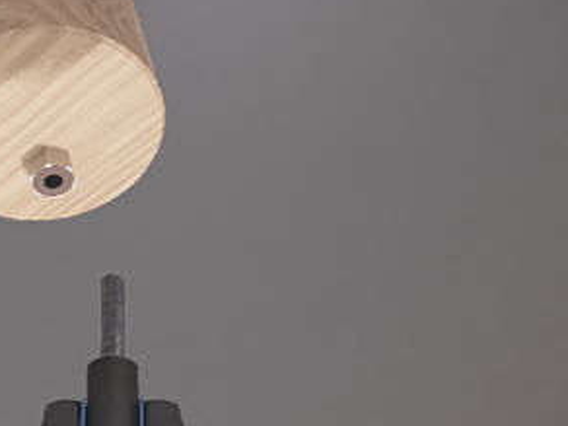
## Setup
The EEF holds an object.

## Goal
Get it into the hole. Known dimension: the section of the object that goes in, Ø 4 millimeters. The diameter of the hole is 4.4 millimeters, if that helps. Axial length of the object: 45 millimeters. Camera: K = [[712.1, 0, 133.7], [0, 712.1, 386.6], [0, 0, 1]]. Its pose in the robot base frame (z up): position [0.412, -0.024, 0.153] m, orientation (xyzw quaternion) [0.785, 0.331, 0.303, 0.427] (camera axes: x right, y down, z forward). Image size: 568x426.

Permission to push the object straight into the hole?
No. Swing the object's rear end 10.3° right, pivoting on its tip. Move the object 7 mm left and 16 mm away from the camera. Then push it straight in.

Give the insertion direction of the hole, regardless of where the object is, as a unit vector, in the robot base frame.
[0.00, 0.00, -1.00]

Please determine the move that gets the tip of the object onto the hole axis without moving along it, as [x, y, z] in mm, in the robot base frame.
[9.4, -15.2, 0.0]

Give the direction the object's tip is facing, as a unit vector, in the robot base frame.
[0.11, 0.14, -0.98]

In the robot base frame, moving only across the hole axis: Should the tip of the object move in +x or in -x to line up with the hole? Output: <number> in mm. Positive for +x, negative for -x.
9
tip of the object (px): (112, 278)
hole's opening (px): (53, 181)
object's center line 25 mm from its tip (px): (112, 407)
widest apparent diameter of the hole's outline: 20 px
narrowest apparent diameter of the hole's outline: 14 px
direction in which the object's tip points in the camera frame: [-0.01, -0.89, 0.46]
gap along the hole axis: 40 mm
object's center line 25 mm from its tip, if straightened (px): (140, 405)
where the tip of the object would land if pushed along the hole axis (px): (76, 116)
